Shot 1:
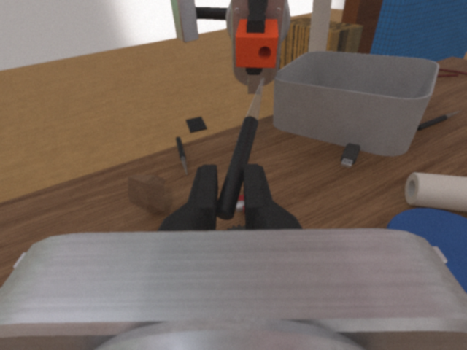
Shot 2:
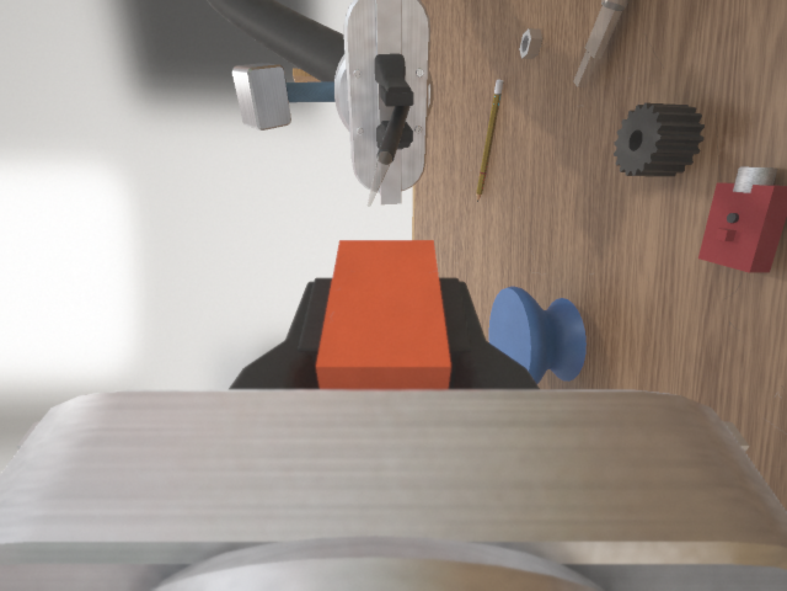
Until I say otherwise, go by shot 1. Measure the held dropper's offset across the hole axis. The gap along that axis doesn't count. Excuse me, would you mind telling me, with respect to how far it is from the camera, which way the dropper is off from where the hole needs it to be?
Too near the camera

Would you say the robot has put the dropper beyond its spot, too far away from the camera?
No

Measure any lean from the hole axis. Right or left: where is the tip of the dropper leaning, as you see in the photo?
right

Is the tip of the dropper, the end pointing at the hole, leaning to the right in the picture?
Yes

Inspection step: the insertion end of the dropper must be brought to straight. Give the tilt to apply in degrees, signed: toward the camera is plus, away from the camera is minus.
-9°

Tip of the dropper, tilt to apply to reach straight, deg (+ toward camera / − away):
-9°
